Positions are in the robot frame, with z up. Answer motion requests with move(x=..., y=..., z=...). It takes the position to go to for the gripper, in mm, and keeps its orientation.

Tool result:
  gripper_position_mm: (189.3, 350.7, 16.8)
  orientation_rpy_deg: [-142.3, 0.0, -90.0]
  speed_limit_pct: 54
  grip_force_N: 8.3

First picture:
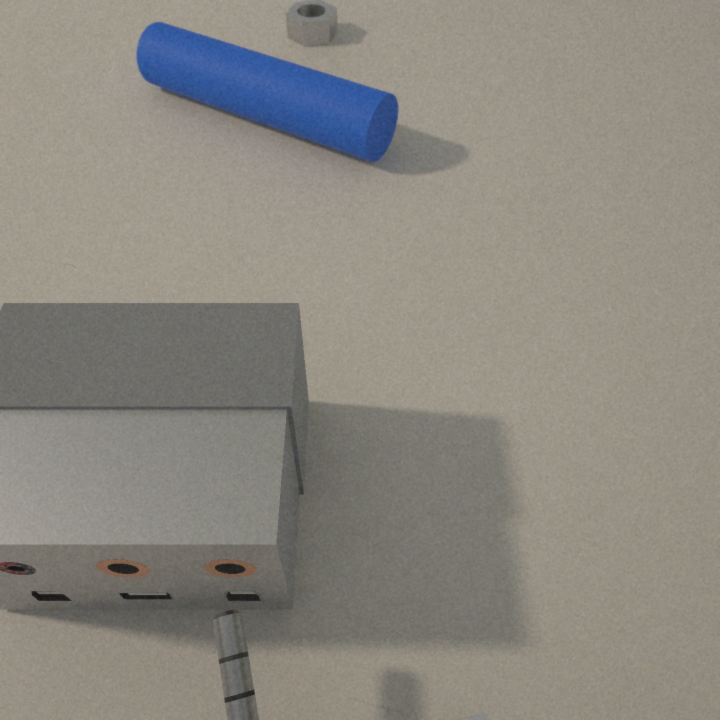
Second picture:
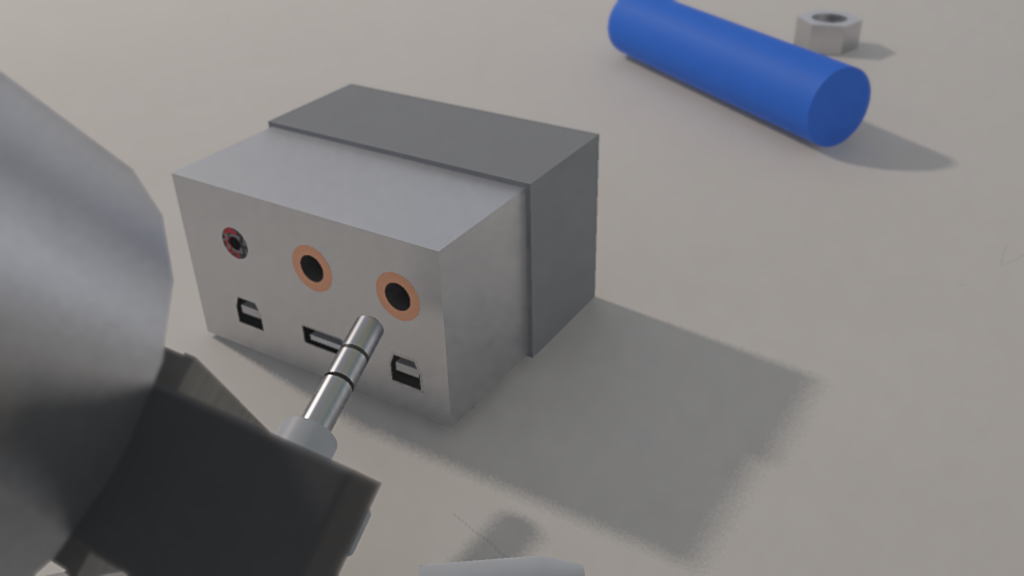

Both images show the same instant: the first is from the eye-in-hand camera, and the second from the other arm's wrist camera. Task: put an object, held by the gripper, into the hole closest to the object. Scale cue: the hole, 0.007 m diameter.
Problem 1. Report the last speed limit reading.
54%
